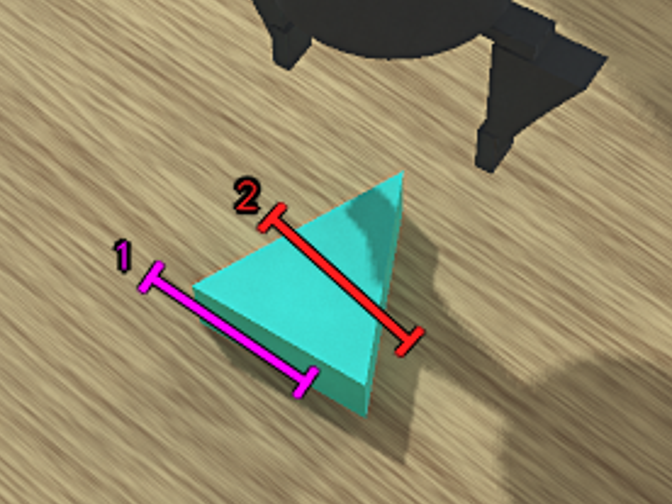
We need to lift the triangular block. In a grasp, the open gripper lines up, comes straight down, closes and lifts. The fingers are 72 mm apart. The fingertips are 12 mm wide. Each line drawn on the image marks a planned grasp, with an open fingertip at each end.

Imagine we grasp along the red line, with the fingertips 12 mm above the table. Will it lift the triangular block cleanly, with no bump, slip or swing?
Yes.
